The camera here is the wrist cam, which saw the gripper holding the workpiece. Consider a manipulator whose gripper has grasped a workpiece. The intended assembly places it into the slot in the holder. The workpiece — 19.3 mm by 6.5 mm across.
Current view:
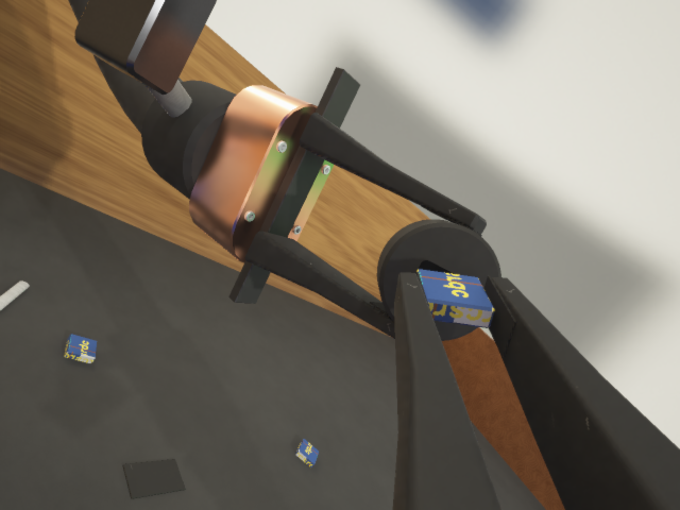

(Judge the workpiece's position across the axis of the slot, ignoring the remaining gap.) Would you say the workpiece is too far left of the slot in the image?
Yes

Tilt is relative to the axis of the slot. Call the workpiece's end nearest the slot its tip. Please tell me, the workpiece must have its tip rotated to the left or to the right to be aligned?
To the left.

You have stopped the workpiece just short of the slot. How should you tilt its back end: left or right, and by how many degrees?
Right, 3°

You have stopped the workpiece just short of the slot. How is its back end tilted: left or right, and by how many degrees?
Left, 3°

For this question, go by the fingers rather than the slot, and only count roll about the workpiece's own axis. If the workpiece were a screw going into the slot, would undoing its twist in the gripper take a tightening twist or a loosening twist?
It would take a loosening twist of 3 degrees.

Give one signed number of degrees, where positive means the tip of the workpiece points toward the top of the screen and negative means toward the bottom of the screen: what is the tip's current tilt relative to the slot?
13

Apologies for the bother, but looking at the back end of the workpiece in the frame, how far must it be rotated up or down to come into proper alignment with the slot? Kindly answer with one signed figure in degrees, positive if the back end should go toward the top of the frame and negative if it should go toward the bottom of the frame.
+13°

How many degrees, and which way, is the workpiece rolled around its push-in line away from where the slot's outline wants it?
19° counterclockwise.

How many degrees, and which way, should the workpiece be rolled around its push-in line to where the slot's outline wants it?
19° clockwise.

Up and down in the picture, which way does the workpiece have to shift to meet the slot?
Down

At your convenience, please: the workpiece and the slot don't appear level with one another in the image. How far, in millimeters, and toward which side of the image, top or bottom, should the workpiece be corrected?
Toward the bottom, 2.2 mm
